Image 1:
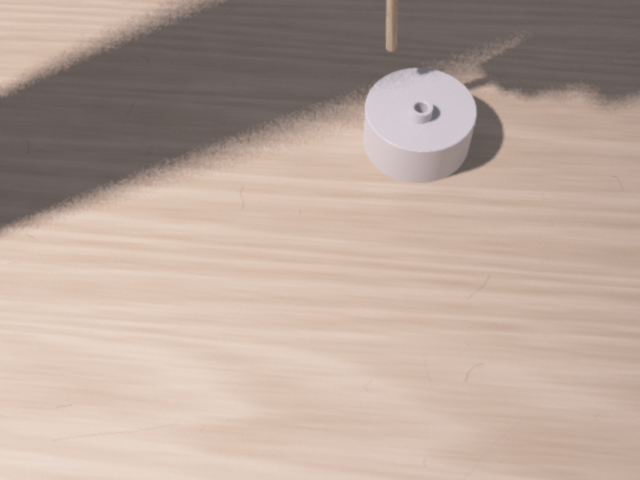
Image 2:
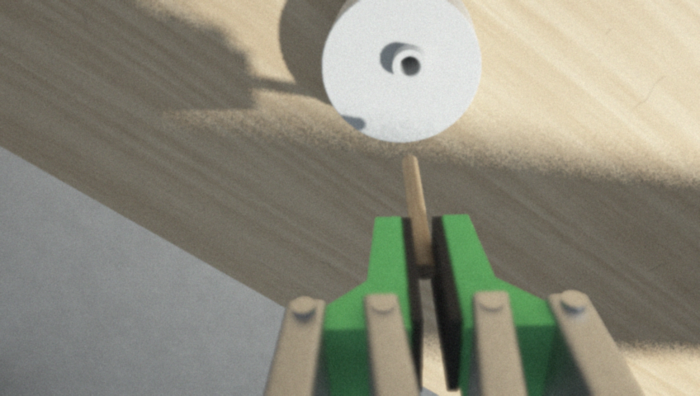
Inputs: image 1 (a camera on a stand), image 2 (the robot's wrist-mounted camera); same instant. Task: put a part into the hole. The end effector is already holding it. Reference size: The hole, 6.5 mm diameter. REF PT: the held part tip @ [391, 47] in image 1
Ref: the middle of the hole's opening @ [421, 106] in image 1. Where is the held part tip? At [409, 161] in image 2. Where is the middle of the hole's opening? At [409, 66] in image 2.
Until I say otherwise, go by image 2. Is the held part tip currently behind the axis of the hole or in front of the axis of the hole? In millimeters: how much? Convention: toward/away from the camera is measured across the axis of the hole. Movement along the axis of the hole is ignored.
behind, 25.4 mm

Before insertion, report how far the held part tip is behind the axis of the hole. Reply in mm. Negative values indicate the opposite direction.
25.4

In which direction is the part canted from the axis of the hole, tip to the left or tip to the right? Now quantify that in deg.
left, 5°

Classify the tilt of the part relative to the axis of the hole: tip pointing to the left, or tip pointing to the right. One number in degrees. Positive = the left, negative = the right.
5

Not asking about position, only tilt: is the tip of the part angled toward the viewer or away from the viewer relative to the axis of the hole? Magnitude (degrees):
away, 1°

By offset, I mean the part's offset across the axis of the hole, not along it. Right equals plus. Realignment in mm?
-1.5 mm

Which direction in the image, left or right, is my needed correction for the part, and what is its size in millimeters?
Left, 1.5 mm
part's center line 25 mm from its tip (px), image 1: [392, 6]
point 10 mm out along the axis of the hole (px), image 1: [423, 91]
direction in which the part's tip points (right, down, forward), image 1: [0.08, 0.47, 0.88]
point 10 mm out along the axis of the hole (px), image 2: [408, 77]
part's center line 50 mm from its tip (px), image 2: [422, 257]
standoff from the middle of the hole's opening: 17.2 mm
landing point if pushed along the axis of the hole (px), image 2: [410, 137]
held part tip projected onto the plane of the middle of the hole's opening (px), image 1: [388, 74]

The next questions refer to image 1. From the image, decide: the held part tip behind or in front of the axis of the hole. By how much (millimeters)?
behind, 18.8 mm
